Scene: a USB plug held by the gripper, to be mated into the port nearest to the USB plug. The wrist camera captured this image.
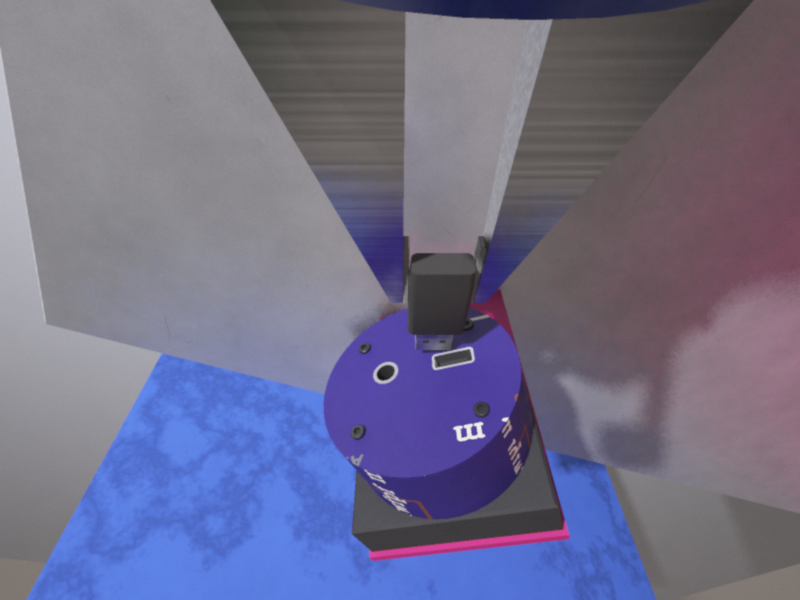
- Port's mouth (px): [452, 358]
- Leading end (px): [432, 344]
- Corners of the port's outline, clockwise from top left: [434, 356], [470, 348], [472, 360], [435, 368]
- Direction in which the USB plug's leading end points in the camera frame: [0.00, 0.60, 0.80]
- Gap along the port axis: 4 mm
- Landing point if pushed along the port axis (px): [435, 351]
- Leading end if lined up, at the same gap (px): [450, 351]
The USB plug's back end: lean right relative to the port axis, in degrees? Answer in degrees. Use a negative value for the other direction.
15.2
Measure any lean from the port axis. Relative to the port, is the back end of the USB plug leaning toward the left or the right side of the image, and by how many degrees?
Toward the right side, 15.2 degrees
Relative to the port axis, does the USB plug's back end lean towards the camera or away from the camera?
Towards
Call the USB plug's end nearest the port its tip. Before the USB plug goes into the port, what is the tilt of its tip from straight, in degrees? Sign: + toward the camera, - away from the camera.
-15.4°
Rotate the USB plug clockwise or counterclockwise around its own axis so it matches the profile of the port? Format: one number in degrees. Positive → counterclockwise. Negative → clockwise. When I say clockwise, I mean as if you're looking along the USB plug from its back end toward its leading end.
2.0
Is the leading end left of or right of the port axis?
Left
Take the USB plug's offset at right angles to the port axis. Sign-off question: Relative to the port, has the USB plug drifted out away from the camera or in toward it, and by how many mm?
Out away from the camera, 6 mm
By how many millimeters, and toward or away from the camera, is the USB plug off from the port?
6 mm away from the camera.
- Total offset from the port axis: 7 mm
